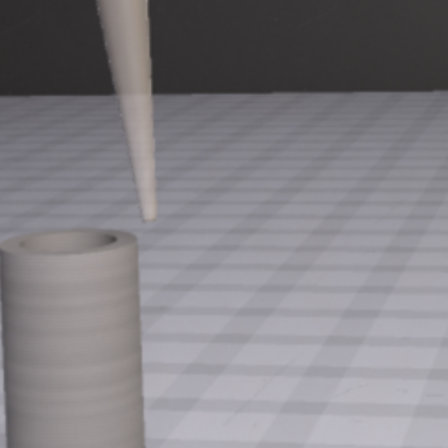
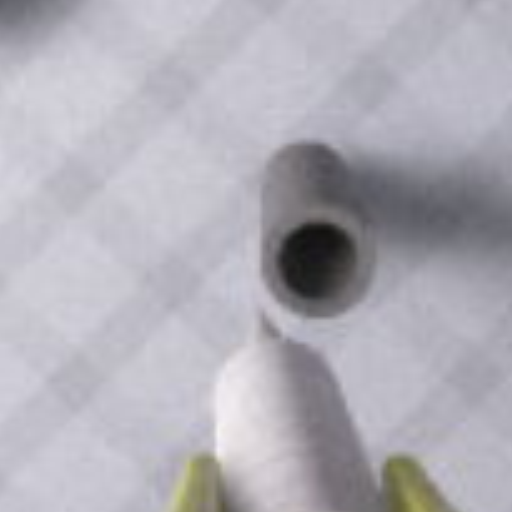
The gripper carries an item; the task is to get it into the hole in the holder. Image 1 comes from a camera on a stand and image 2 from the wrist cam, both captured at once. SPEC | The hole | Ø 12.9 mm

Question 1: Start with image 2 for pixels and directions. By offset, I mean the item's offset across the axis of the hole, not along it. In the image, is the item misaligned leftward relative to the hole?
Yes
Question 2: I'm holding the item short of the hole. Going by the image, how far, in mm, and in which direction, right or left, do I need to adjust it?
9.3 mm, right
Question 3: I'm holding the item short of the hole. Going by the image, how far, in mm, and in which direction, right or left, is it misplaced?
9.3 mm, left
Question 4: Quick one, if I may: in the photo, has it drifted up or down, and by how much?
Down, 7.4 mm
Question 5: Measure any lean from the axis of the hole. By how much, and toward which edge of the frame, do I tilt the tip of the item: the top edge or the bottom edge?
4° toward the top edge
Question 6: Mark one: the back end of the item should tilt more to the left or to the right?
left
